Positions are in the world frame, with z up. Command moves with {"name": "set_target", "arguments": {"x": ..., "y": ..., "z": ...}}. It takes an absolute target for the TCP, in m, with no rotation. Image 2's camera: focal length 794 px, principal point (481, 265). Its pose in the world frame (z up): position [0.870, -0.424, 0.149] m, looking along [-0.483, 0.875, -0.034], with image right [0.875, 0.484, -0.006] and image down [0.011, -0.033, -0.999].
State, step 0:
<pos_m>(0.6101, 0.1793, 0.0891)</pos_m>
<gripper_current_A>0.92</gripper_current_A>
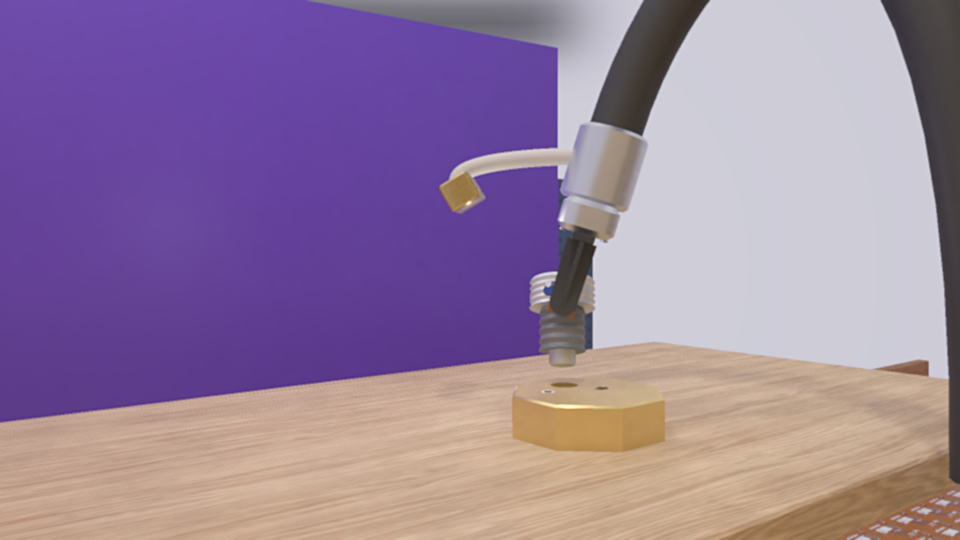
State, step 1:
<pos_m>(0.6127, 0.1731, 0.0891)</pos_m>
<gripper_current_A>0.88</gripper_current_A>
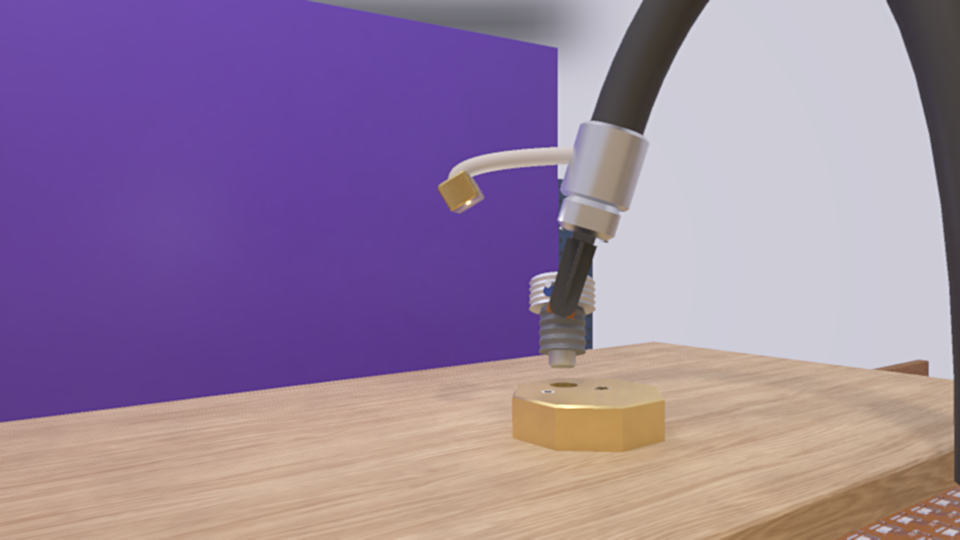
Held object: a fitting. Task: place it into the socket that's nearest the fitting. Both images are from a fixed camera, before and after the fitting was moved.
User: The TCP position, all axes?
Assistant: (0.6127, 0.1731, 0.0891)

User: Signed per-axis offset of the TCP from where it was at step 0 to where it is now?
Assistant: (0.0026, -0.0062, 0.0000)

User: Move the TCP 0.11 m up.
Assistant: {"name": "set_target", "arguments": {"x": 0.6127, "y": 0.1731, "z": 0.1991}}
